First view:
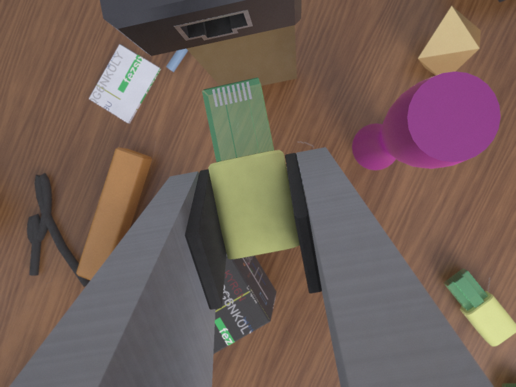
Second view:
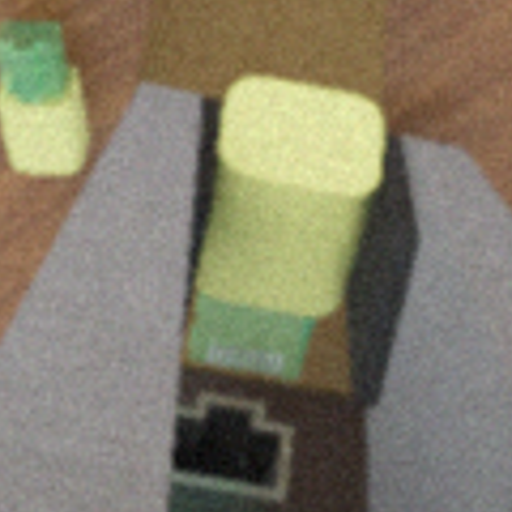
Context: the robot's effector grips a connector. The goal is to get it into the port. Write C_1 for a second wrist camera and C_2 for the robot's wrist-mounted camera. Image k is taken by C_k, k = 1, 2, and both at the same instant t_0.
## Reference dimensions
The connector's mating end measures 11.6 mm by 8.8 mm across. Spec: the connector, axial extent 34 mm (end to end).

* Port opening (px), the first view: (214, 25)
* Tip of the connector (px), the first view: (232, 86)
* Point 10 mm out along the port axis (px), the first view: (224, 77)
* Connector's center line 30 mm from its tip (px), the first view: (260, 229)
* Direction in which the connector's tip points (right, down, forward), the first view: [-0.20, -0.98, -0.02]
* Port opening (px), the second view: (225, 451)
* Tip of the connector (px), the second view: (245, 344)
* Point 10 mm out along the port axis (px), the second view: (241, 400)
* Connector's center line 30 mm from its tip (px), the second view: (294, 163)
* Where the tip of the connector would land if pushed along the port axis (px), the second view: (228, 398)
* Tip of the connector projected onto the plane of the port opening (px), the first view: (222, 36)
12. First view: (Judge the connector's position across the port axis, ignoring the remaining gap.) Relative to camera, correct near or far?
Near
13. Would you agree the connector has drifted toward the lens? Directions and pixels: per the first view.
No
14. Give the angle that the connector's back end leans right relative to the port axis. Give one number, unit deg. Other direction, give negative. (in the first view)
+1
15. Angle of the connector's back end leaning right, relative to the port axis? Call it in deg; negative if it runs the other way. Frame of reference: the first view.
+1
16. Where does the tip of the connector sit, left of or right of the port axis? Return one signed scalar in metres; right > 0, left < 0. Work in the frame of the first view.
+0.0012
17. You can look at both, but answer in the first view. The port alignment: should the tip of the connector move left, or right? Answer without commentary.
Left
